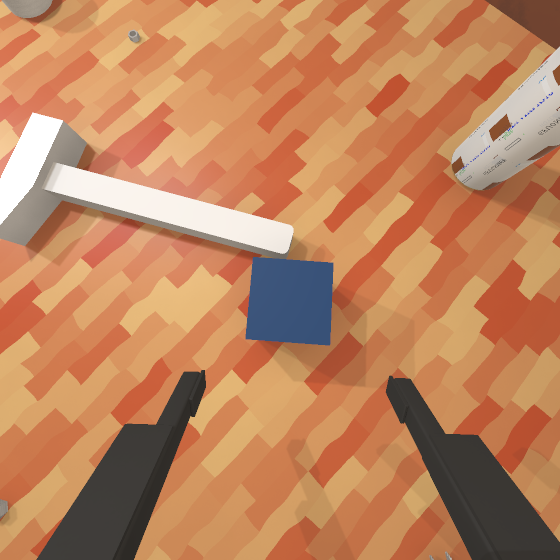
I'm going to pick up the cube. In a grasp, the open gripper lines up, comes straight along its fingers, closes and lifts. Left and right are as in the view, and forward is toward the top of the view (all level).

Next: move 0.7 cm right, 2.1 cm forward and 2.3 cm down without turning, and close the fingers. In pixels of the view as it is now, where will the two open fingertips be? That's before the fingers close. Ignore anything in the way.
(228, 336) and (381, 341)

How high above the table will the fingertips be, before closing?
7.1 cm

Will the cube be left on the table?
Yes.

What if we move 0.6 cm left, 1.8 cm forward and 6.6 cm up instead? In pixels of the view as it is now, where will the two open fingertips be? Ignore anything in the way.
(126, 360) and (450, 370)
